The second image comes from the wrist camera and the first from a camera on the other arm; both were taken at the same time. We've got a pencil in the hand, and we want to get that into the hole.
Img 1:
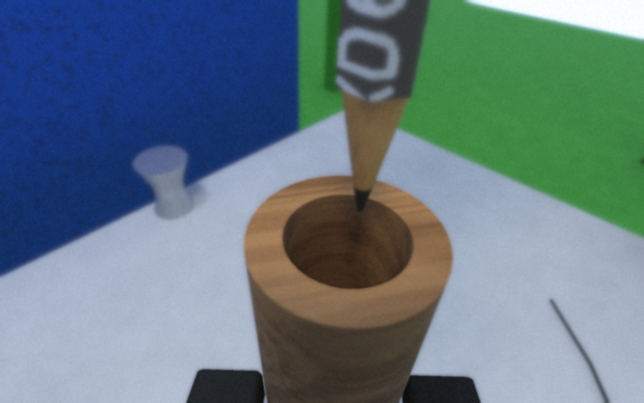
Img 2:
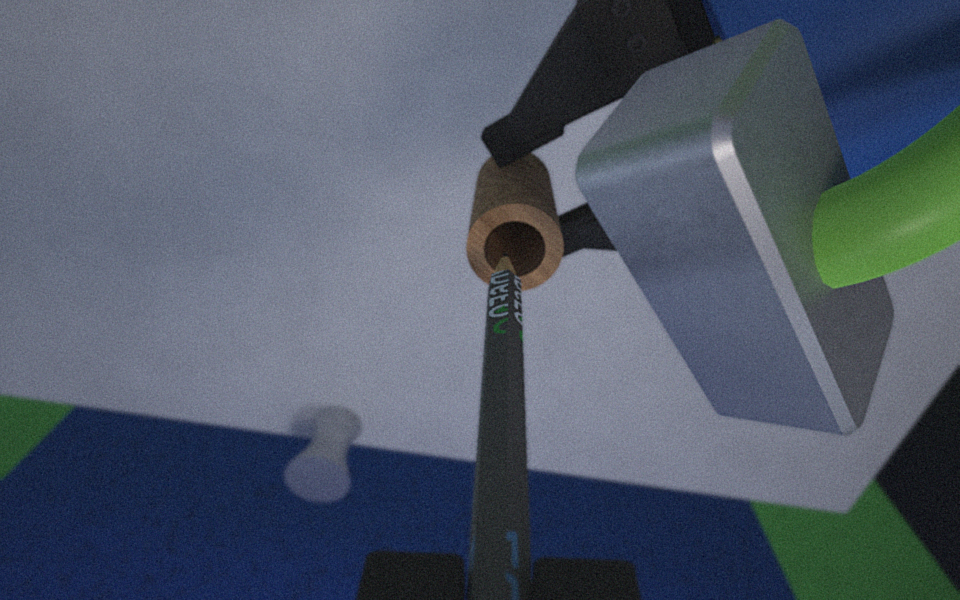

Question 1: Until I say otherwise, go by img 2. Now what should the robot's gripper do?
It's lined up and straight, so push it straight in.
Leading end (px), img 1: [359, 209]
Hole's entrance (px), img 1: [347, 235]
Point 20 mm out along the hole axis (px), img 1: [366, 56]
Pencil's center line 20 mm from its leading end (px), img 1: [384, 20]
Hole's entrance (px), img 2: [514, 249]
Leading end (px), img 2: [505, 253]
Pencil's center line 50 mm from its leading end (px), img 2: [502, 392]
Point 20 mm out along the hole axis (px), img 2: [515, 291]
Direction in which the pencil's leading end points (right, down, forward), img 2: [0.05, -0.51, 0.86]
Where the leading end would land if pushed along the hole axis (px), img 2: [505, 249]
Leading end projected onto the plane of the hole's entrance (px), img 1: [358, 224]
